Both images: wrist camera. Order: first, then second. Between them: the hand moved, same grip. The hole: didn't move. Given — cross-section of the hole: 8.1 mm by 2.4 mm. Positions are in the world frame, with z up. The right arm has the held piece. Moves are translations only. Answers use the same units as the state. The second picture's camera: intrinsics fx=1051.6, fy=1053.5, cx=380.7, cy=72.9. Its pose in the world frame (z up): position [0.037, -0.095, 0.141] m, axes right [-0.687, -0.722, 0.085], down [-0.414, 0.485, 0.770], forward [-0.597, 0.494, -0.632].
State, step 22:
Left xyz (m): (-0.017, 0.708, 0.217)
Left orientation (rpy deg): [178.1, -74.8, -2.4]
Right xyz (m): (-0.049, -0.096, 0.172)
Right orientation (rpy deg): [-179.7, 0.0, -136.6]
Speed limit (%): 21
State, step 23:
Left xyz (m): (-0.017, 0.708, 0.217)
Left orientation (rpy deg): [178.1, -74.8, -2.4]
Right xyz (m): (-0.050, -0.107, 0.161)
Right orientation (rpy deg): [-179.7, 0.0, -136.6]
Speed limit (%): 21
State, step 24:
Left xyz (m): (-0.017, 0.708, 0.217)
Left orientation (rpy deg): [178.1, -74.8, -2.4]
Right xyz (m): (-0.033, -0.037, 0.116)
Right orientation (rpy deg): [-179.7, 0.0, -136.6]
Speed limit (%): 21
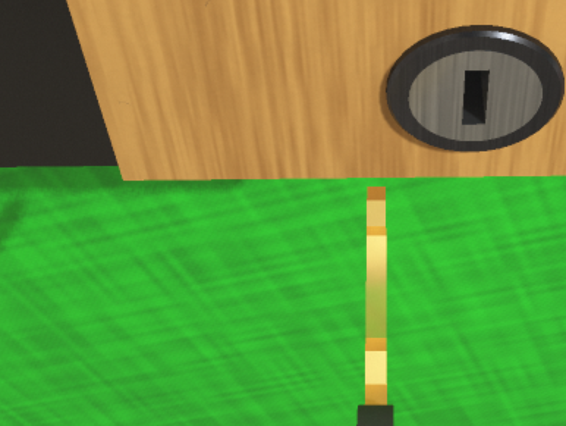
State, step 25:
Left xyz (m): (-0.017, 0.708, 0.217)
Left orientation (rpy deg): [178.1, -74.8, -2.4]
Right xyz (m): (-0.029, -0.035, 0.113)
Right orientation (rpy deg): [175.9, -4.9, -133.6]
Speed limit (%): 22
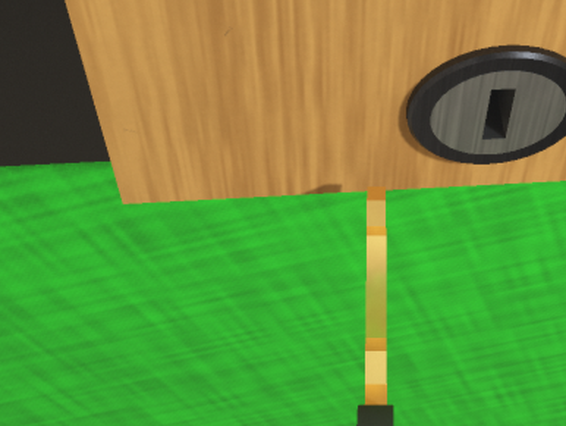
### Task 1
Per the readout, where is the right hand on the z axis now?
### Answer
0.113 m

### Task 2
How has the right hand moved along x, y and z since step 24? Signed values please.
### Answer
(0.004, 0.002, -0.003)

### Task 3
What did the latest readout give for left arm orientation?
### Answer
[178.1, -74.8, -2.4]

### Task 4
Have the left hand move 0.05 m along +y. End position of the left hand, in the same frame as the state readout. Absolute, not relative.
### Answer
(-0.017, 0.758, 0.217)
